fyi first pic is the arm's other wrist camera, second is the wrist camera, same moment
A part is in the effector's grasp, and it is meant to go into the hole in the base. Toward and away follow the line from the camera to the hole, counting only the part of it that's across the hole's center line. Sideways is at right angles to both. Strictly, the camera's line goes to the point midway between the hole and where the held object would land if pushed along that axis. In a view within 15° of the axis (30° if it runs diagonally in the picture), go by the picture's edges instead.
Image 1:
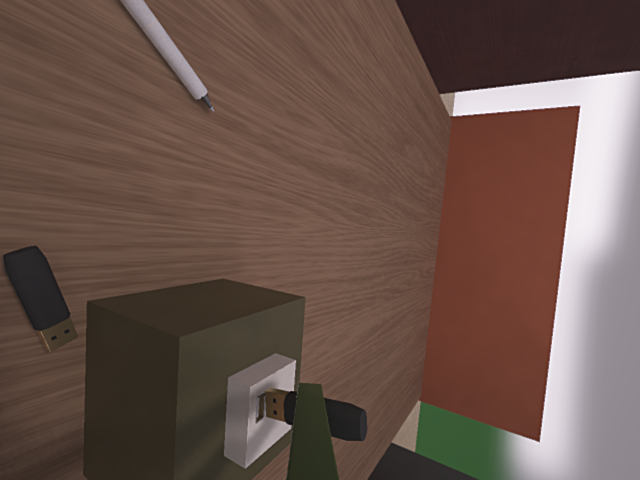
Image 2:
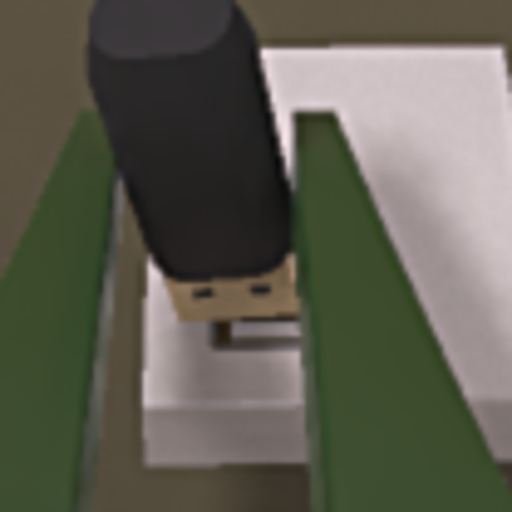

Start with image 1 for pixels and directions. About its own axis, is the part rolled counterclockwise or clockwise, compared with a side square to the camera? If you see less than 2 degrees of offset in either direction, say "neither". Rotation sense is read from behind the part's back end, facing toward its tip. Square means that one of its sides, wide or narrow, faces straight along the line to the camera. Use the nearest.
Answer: counterclockwise
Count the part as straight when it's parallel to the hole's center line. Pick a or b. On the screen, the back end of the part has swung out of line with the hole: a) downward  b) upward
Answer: b
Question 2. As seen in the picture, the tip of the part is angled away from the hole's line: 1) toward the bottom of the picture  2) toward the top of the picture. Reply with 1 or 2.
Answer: 1
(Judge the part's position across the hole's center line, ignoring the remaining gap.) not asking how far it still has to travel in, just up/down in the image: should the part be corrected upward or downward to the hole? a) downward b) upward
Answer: a
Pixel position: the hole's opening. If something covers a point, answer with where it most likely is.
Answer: [260, 407]
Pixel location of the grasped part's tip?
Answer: [268, 401]
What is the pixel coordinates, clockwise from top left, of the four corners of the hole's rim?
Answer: [257, 396], [264, 392], [263, 417], [256, 422]
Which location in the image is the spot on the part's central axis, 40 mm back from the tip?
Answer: [346, 421]
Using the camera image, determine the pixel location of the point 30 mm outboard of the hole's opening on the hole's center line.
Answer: [314, 432]
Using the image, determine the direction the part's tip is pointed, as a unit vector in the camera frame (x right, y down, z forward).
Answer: [-0.87, 0.05, 0.50]
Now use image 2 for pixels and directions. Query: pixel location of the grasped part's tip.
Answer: [240, 294]
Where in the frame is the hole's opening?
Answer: [280, 315]
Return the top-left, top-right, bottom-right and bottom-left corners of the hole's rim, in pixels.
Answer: [215, 288], [343, 286], [347, 342], [215, 344]
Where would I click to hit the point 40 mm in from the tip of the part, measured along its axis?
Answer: [175, 66]
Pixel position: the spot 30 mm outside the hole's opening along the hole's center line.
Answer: [292, 160]
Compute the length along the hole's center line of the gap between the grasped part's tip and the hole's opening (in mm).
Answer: 4.1 mm
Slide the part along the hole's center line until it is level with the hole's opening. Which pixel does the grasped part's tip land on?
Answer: [239, 313]
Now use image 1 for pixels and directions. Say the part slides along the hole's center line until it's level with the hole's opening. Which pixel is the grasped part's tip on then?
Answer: [261, 398]
